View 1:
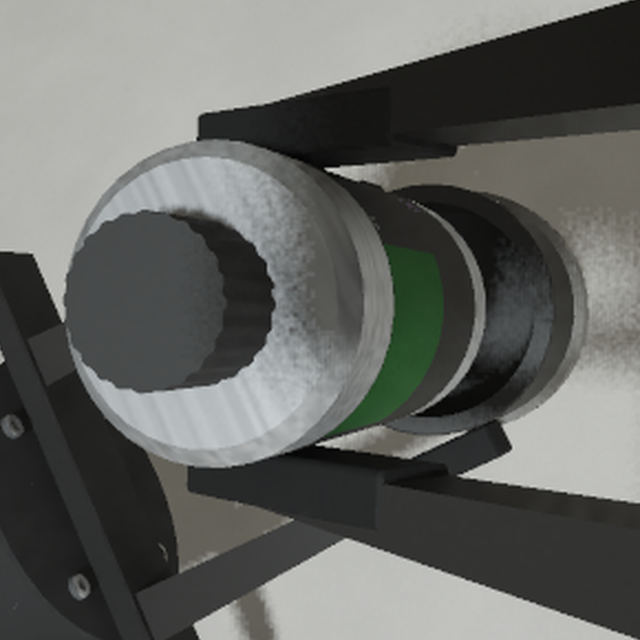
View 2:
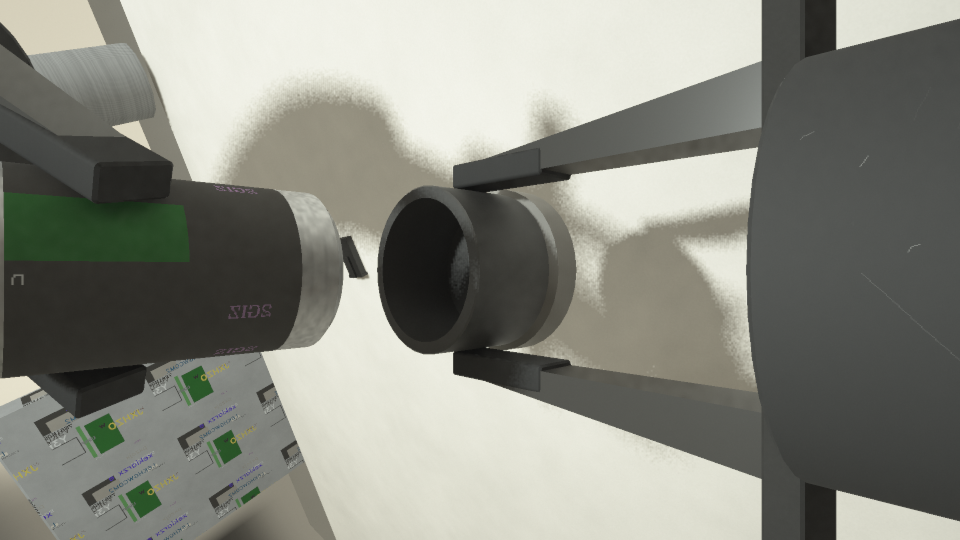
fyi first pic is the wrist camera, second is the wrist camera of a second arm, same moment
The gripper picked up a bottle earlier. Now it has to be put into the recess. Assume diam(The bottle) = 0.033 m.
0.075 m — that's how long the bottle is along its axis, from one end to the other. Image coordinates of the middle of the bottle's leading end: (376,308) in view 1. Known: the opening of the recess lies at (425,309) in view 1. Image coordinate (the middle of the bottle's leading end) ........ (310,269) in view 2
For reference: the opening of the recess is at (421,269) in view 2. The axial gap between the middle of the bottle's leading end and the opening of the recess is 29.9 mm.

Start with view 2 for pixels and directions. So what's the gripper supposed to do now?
It's lined up and straight, so guide it straight in.

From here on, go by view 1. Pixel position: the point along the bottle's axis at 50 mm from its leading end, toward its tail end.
(247,304)

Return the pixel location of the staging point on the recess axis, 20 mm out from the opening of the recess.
(394,308)

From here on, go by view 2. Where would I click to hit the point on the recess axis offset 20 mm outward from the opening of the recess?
(351,269)

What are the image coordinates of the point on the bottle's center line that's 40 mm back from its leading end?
(83,269)

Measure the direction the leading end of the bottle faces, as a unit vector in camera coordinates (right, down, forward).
[0.73, 0.00, 0.68]

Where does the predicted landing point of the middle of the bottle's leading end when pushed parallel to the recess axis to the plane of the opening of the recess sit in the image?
(421,269)

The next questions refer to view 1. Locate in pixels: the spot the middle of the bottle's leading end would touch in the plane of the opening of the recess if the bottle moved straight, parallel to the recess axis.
(425,309)
